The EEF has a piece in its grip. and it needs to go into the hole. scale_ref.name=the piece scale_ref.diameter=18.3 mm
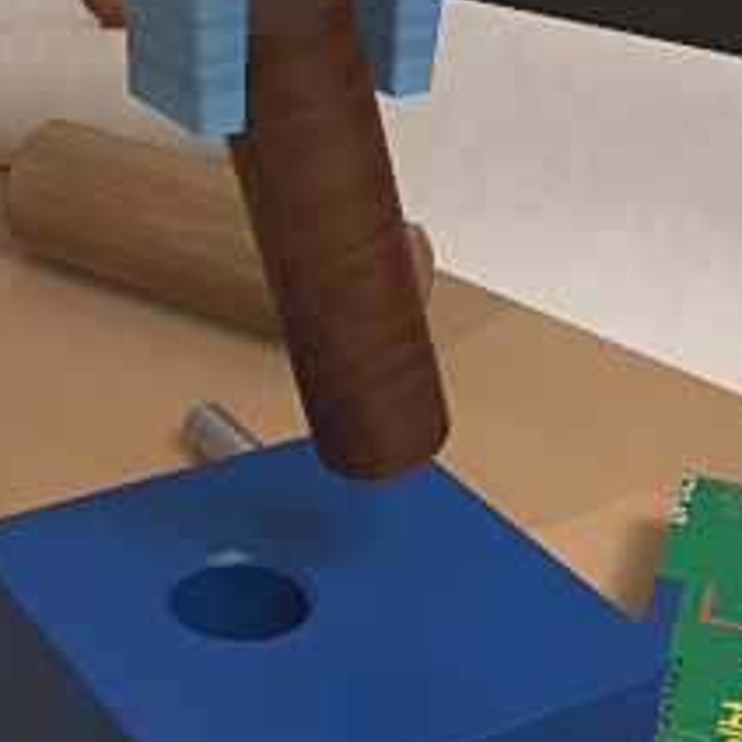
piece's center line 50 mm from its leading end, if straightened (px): [412, 71]
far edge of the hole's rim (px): [243, 557]
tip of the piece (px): [382, 433]

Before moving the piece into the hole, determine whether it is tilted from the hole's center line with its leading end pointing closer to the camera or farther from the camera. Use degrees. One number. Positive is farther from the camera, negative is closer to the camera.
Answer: 11.0

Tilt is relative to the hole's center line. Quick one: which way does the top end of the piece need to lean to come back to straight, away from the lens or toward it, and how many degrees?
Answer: Away from the lens, 11.0°
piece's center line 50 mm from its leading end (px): [299, 113]
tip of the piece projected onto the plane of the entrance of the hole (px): [368, 599]
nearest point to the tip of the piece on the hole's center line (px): [246, 428]

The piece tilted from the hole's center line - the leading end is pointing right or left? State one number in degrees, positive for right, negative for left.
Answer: 15.1

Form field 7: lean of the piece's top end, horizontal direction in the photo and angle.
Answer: Left, 15.1°
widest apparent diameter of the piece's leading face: 139 px
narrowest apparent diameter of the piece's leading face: 88 px
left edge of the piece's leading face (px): [314, 442]

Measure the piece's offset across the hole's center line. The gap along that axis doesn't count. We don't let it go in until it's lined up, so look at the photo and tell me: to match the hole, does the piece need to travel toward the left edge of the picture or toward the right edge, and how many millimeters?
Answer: Toward the left edge, 18 mm

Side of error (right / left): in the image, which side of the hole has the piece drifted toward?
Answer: Right
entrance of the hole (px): [239, 595]

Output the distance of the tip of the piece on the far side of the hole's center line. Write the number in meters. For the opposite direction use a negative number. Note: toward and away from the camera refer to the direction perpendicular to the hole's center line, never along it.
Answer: 0.001
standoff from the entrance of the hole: 0.027 m
